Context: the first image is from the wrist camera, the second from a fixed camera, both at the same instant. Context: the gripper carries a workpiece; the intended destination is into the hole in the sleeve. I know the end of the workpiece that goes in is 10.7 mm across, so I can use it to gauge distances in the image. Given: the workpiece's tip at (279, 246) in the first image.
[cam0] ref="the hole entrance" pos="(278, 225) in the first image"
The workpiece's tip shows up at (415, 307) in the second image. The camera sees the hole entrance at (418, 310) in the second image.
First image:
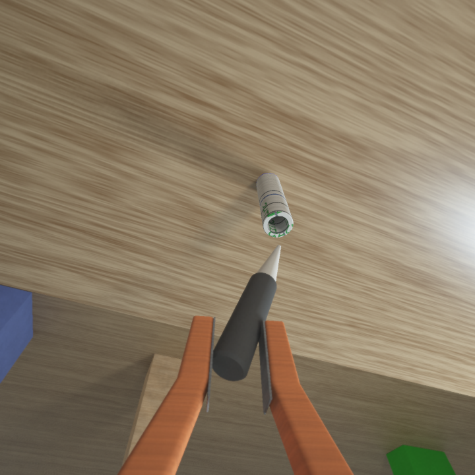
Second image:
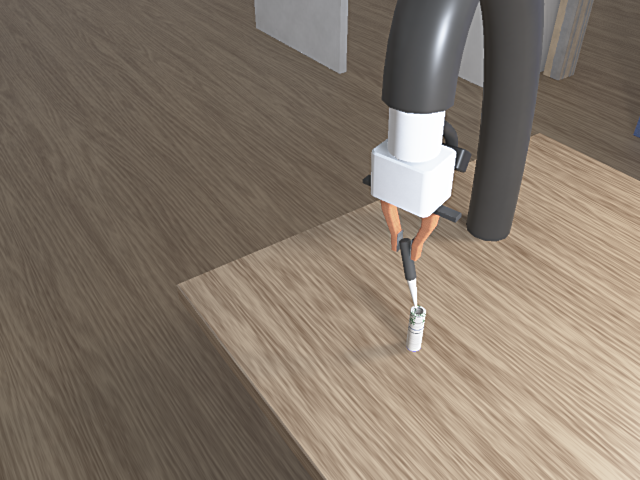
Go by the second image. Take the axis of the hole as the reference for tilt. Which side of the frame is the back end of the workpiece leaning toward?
Left
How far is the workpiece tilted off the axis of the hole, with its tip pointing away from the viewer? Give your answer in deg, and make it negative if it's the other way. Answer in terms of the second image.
-14
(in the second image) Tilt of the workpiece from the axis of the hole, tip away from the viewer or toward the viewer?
Toward
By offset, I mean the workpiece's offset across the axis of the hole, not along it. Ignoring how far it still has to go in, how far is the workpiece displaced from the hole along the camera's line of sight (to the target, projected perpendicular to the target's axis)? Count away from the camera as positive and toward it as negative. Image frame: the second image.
-6.9 mm
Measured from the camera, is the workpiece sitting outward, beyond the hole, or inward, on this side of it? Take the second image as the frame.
Inward
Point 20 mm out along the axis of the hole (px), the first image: (283, 245)
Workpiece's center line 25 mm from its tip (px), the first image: (269, 269)
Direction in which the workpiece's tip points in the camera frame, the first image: [0.32, -0.42, 0.85]
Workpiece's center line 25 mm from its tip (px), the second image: (412, 287)
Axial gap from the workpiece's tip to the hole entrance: 10.6 mm
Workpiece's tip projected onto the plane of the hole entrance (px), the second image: (415, 314)
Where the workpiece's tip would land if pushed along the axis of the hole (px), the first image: (276, 235)
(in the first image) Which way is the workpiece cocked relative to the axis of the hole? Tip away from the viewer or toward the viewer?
Away
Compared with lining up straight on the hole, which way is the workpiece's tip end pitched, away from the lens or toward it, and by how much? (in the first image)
Away from the lens, 13°
